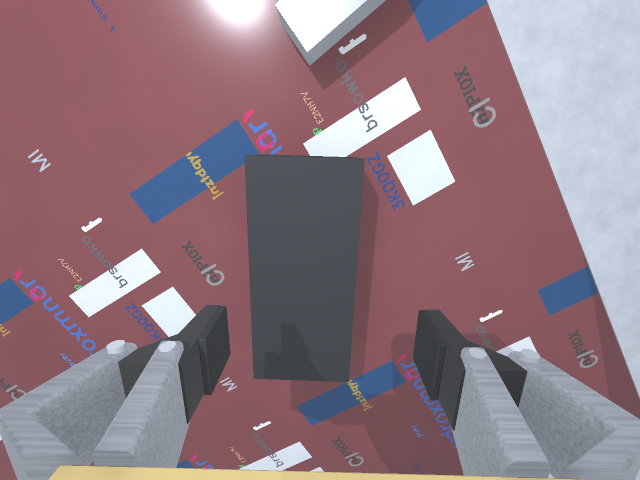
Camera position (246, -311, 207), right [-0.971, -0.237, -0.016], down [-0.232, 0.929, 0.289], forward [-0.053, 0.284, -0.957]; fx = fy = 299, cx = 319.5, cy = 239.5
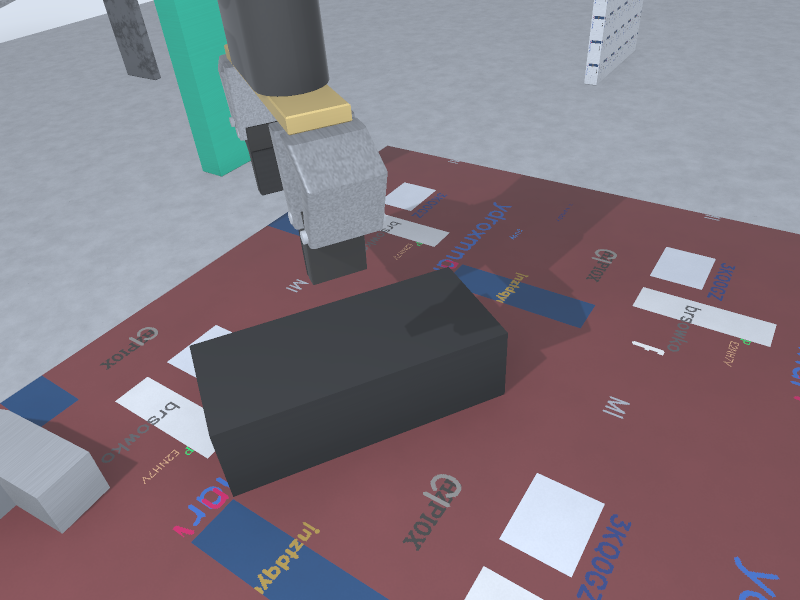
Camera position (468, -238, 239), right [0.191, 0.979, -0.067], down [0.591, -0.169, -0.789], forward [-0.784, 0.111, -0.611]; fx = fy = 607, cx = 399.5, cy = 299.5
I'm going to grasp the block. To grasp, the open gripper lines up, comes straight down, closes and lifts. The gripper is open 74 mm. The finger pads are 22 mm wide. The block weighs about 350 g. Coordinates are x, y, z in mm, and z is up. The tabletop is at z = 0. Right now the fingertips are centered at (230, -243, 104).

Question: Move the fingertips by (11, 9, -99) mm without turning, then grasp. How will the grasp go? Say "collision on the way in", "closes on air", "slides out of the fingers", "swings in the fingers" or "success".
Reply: success

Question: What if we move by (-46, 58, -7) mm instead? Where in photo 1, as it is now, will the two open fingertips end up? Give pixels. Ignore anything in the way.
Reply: (309, 442) and (463, 446)

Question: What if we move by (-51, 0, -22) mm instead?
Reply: (349, 327) and (505, 330)
